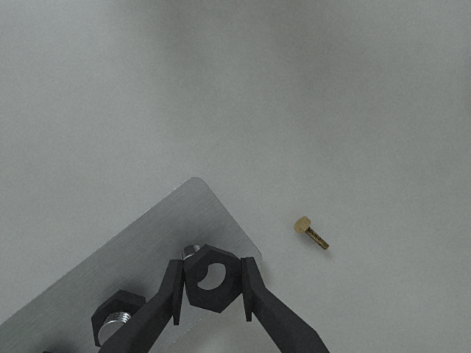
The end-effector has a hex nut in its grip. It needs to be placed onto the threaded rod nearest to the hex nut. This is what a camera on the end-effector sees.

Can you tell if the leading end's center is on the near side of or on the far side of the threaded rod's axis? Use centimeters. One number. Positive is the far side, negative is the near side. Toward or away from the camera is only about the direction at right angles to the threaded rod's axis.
0.17

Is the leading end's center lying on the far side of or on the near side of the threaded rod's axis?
far side

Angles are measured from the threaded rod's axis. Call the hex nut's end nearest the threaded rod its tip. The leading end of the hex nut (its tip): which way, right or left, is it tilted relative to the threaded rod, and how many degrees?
Left, 6°
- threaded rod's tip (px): (194, 269)
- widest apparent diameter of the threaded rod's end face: 29 px
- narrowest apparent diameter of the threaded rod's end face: 27 px
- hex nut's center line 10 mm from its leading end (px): (214, 279)
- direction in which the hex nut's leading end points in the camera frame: [-0.29, 0.03, 0.96]
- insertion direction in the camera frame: [-0.18, 0.02, 0.98]
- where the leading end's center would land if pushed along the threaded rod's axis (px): (208, 268)
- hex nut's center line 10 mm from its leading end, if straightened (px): (211, 279)
